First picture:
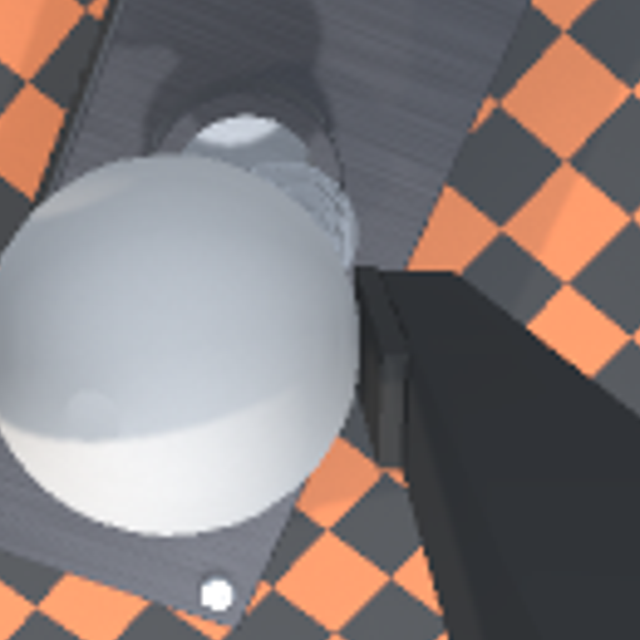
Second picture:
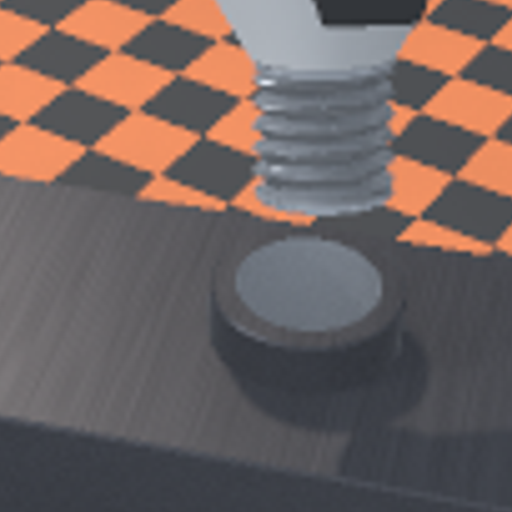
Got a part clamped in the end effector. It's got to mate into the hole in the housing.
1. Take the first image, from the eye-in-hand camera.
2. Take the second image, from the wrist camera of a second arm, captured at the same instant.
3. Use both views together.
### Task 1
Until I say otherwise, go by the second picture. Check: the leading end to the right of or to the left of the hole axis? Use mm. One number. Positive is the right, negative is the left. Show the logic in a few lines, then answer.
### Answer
Leading end at (324, 197), hole at (308, 283)
Gap along the axis ≈ 16.8 mm
Pushed straight in, it lands at (316, 305)
Its miss has a component of 9.2 px to the right
Scale that way ≈ 7.99 px/mm
Offset = 9.2 / 7.99 = 1.2 mm
Answer: 1.2

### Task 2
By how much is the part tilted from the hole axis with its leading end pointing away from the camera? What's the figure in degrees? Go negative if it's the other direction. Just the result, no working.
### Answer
-21

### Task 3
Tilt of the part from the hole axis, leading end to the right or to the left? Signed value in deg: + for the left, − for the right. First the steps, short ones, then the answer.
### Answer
Leading end at (324, 197)
10 mm back along its center line: (323, 114)
If it were straight, that would be at (329, 127)
The difference has a component of 6.6 px to the left
At about 8.61 px/mm, that's 6.6 / 8.61 = 0.8 mm
Its rear end leans asin(0.8 / 10) = 5° that way, so its leading end points to the right
Answer: -5

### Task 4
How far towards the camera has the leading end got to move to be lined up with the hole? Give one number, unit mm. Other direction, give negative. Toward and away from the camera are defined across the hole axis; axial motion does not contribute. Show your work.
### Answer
The second picture: leading end at (324, 197), hole at (308, 283)
The first picture: leading end at (290, 227), hole at (245, 187)
Let g be the gap along the axis, d the offset away from the second picture's camera, and s the offset to the right in the second picture
s ≈ 1.2 mm
In the second picture it looks 10.3 mm out along the axis: 0.78 g + 0.63 d = 10.3
In the first picture it looks 4.4 mm across the axis (right is positive): -0.93 d + 0.37 s = 4.4
Solving: g = 16.6 mm, d = -4.3 mm
Answer: -4.3
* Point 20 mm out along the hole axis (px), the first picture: (253, 237)
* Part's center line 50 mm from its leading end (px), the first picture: (121, 391)
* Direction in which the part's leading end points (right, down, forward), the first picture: [0.36, -0.32, 0.87]
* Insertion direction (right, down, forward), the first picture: [0.00, -0.34, 0.94]
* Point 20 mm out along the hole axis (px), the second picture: (317, 153)
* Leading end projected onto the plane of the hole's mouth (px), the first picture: (280, 185)
